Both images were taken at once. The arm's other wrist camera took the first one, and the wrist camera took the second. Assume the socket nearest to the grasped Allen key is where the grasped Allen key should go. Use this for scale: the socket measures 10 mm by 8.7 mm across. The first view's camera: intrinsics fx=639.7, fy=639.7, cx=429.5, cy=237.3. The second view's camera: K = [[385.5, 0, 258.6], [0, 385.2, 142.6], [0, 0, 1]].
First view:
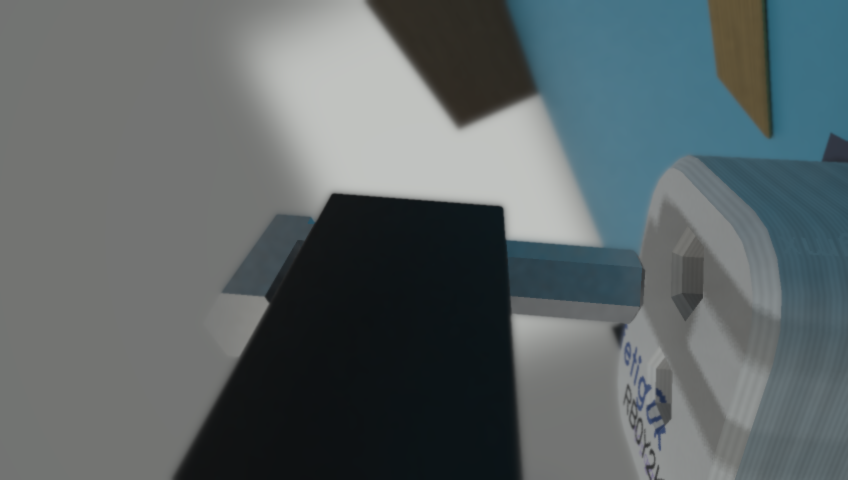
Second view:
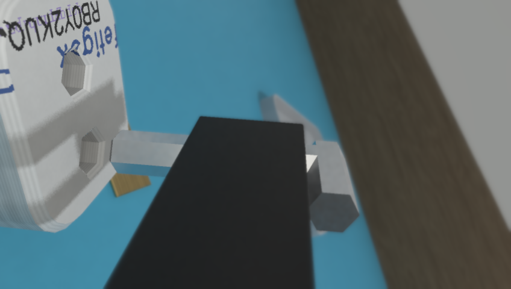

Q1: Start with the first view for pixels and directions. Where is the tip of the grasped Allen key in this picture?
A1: (636,287)

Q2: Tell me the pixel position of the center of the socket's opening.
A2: (686,273)

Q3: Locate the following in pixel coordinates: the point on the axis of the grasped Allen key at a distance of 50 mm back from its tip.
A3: (258,256)

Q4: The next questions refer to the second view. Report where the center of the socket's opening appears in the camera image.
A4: (93,152)

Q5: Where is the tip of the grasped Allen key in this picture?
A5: (117,151)

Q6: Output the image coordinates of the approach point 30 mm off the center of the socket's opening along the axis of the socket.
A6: (222,164)

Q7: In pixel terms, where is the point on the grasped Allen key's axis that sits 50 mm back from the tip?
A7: (342,169)

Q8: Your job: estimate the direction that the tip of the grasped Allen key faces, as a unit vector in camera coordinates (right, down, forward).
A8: [-1.00, -0.08, 0.04]

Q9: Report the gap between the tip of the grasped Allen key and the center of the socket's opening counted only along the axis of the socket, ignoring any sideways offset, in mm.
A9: 7 mm

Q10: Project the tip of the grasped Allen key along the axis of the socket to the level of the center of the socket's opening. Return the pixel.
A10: (89,148)

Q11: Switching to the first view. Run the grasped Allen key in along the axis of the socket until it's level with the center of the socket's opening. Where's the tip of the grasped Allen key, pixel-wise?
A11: (686,289)

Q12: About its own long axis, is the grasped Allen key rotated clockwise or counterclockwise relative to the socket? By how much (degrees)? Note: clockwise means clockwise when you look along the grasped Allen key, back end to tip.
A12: clockwise, 1 degree

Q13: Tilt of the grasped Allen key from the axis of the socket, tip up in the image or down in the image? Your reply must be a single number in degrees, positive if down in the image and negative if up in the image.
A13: 1

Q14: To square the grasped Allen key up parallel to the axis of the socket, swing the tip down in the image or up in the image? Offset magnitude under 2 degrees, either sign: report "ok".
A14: ok

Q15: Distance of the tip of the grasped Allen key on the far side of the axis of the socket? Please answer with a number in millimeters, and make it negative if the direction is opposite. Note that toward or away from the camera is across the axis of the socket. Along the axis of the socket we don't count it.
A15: 0

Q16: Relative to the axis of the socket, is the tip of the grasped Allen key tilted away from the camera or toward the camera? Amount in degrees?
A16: toward, 1 degree
